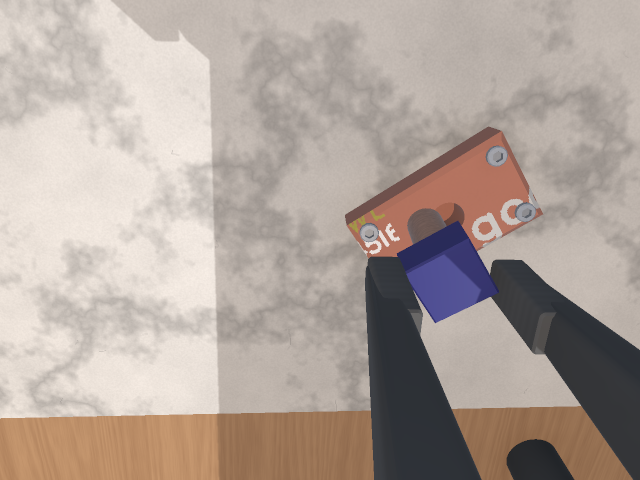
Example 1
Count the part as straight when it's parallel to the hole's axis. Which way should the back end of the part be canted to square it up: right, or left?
It should be canted right.

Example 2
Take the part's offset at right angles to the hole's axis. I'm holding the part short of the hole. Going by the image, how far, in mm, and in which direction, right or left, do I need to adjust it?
11.1 mm, right

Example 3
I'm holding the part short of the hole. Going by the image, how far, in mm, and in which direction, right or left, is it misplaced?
11.1 mm, left

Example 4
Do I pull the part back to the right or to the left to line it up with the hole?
right

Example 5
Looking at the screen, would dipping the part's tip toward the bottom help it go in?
Yes

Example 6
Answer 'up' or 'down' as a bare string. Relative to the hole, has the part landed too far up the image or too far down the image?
up
